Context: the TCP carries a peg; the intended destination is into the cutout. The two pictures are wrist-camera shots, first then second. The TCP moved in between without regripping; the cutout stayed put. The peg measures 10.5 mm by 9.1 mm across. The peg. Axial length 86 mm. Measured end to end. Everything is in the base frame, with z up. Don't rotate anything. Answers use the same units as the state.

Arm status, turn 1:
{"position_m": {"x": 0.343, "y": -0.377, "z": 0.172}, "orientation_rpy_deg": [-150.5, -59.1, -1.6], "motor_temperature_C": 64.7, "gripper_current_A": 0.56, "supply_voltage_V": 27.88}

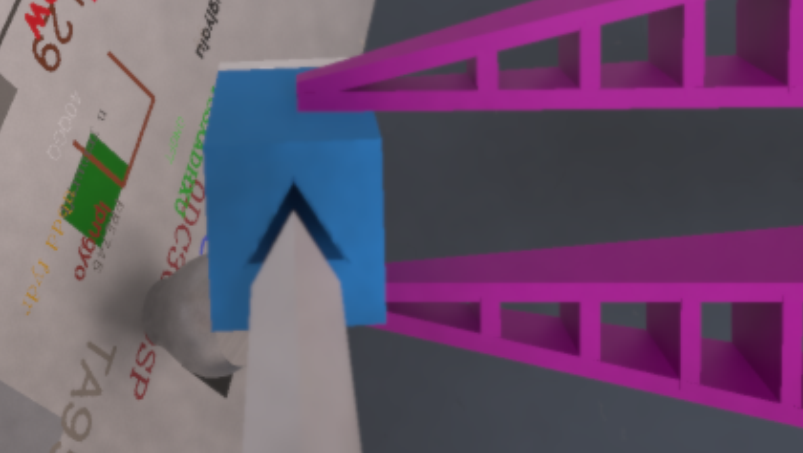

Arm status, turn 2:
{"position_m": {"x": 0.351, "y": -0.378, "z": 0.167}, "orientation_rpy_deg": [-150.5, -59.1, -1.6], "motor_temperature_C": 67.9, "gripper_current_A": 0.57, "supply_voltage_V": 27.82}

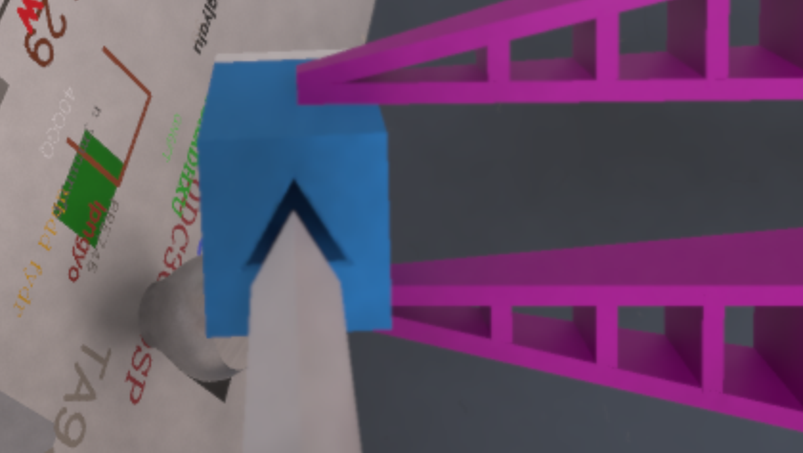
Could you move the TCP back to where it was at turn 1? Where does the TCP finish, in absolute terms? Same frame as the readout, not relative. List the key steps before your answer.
Now at {"x": 0.351, "y": -0.378, "z": 0.167}
Move by {"x": -0.008, "y": 0.001, "z": 0.005}
x: 0.351 - 0.008 = 0.343
y: -0.378 + 0.001 = -0.377
z: 0.167 + 0.005 = 0.172
Final answer: {"x": 0.343, "y": -0.377, "z": 0.172}
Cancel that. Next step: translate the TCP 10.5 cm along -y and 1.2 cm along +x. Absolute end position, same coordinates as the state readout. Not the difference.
{"x": 0.363, "y": -0.483, "z": 0.167}
